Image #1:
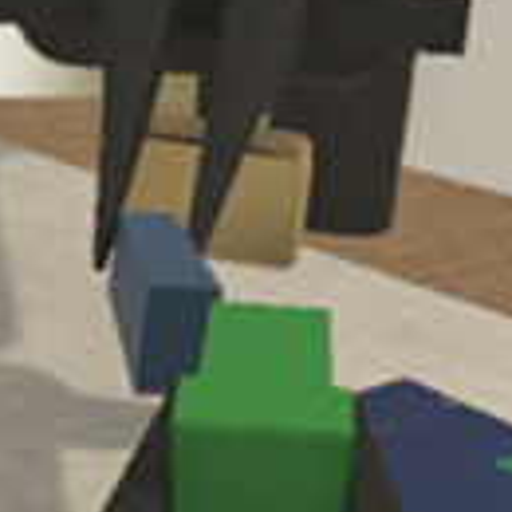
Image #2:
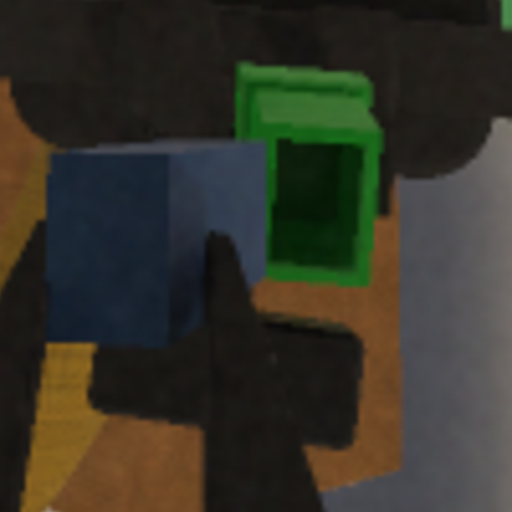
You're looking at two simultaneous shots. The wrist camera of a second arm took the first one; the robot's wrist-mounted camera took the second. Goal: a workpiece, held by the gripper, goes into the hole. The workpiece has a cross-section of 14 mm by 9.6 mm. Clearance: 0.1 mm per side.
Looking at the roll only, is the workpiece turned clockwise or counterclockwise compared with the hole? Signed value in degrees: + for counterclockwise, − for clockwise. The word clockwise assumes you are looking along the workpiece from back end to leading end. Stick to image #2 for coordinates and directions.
5
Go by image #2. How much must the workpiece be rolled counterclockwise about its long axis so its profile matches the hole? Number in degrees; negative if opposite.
-5
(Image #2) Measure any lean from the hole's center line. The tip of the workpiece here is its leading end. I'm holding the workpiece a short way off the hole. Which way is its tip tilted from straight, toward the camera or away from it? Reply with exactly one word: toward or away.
away
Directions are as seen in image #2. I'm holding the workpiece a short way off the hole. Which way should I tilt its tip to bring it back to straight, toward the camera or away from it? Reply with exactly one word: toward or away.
toward
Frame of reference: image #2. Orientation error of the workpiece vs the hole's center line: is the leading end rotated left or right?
Right
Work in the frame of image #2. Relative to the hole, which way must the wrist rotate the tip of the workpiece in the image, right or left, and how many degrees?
Left, 9 degrees
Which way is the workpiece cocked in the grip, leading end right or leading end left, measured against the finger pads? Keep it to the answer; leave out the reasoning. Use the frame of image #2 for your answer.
Right
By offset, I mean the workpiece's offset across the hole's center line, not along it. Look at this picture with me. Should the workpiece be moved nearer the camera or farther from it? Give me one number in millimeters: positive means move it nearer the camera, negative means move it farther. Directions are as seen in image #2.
-5 mm
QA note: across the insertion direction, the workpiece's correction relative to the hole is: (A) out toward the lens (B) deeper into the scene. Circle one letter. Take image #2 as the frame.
B
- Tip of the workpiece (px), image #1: [179, 342]
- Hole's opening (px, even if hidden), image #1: [266, 375]
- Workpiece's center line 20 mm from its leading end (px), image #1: [161, 299]
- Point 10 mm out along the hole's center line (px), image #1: [269, 334]
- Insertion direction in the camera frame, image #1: [-0.03, 0.23, -0.97]
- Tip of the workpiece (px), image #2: [222, 207]
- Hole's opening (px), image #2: [316, 204]
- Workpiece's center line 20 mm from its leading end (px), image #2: [185, 220]
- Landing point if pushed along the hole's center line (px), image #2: [219, 185]
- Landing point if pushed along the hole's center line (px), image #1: [171, 378]
